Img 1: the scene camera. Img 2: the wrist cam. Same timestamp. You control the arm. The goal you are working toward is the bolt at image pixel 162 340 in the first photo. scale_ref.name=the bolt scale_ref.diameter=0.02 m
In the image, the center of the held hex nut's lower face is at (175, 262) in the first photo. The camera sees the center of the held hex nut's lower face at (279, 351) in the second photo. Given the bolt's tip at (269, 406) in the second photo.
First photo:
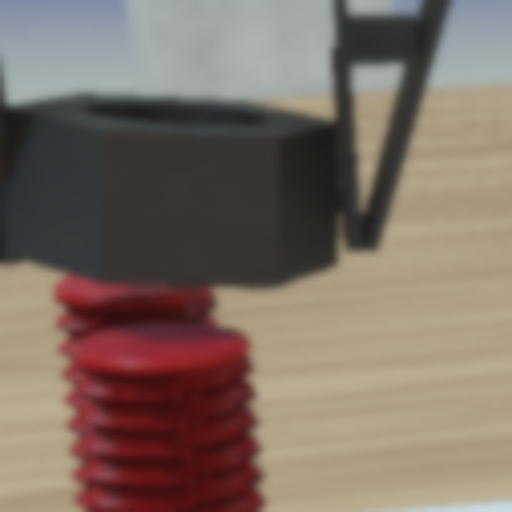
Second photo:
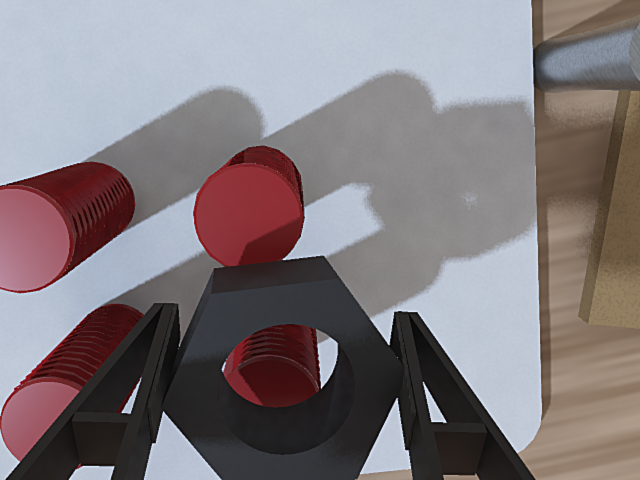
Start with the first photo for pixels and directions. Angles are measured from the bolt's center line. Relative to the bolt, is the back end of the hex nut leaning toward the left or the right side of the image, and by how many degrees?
Toward the right side, 5 degrees
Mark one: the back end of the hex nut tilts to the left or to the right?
right
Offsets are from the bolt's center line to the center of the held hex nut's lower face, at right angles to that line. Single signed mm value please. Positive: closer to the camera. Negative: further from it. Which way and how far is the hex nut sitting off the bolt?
-13.0
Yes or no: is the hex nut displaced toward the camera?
No
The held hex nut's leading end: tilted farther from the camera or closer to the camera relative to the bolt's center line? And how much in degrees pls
closer, 1°
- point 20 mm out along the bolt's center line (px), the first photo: (145, 161)
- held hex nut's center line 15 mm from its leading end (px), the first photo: (176, 131)
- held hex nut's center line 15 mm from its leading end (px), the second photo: (286, 385)
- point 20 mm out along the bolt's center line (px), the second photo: (264, 462)
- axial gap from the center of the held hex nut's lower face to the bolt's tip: 6.2 mm
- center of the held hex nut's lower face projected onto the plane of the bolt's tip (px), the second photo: (279, 339)
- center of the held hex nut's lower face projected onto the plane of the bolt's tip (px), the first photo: (180, 315)
